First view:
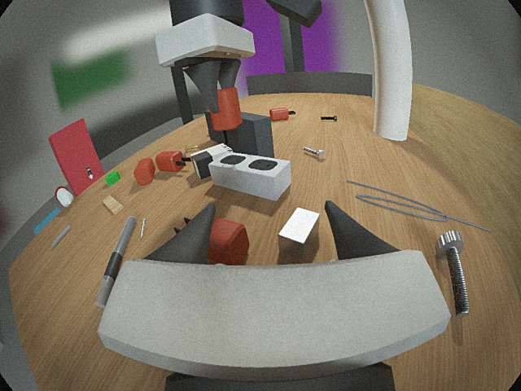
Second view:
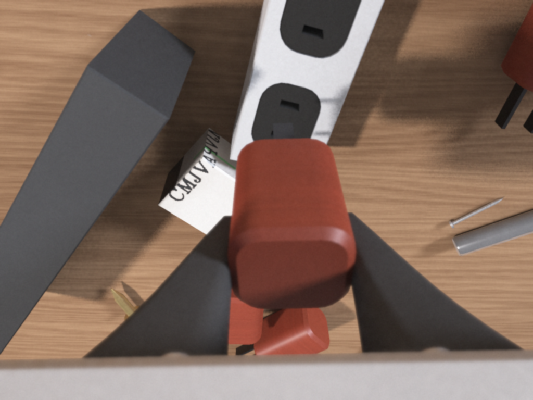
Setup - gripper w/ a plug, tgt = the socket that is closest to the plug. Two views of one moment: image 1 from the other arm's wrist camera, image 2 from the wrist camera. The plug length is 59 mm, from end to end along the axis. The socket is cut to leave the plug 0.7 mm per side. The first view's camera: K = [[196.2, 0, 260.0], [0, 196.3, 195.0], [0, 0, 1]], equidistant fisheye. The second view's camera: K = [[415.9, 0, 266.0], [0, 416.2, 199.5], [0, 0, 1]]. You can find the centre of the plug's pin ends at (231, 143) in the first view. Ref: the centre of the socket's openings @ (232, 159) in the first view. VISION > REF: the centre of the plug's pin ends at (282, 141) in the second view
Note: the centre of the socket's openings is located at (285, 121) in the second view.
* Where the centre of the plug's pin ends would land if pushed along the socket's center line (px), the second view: (280, 117)
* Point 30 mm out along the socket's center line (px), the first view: (227, 133)

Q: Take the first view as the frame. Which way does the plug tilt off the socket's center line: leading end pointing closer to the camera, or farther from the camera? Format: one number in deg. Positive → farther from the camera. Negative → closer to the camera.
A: -0.7
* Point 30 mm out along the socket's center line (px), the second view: (290, 165)
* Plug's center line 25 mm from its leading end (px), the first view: (227, 121)

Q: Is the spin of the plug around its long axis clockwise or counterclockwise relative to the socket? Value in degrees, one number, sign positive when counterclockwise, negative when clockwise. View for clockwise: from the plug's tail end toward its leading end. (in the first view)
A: 16.5
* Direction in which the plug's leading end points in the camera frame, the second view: [0.00, -0.61, 0.79]
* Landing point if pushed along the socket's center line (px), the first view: (234, 158)
